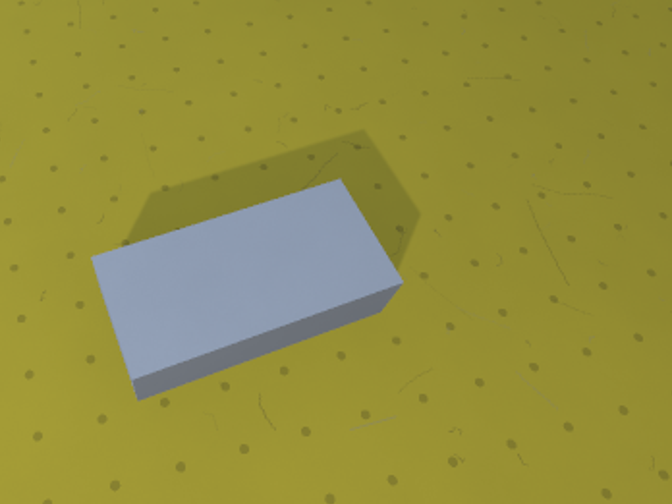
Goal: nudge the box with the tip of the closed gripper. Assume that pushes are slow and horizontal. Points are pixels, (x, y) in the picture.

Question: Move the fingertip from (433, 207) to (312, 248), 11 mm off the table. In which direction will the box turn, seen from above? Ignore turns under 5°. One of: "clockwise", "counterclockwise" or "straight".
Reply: straight
